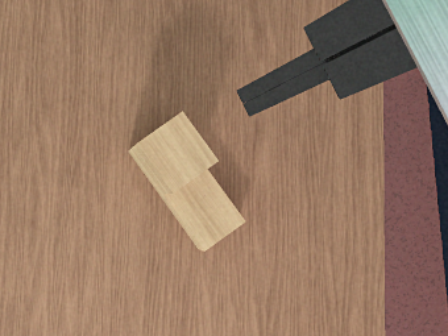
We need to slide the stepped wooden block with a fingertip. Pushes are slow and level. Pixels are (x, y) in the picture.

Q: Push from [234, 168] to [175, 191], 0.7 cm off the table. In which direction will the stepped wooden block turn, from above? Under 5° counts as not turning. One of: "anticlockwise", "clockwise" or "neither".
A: clockwise
